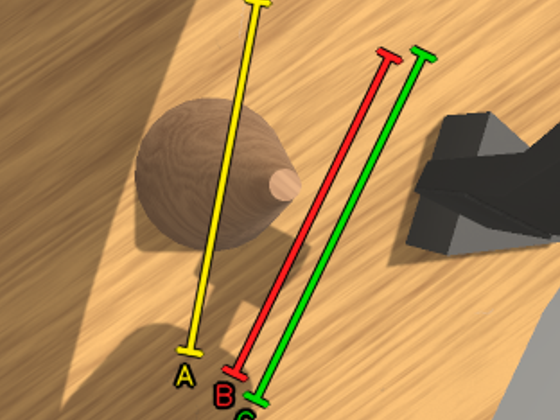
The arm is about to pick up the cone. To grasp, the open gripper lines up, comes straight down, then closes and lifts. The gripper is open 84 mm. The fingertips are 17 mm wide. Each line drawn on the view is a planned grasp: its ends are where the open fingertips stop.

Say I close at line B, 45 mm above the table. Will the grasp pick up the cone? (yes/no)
no
